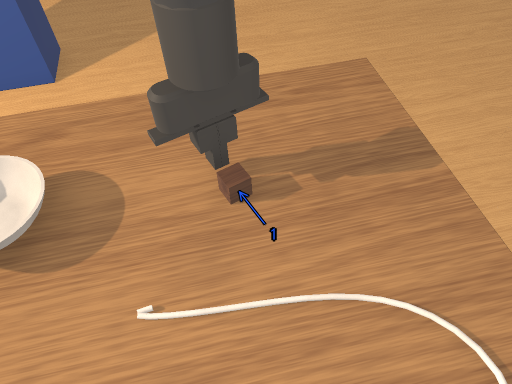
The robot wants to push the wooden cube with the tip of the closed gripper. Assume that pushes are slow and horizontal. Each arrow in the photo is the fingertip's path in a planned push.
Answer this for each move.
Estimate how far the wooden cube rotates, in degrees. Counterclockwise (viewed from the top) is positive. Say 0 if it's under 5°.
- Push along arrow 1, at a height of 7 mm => 0
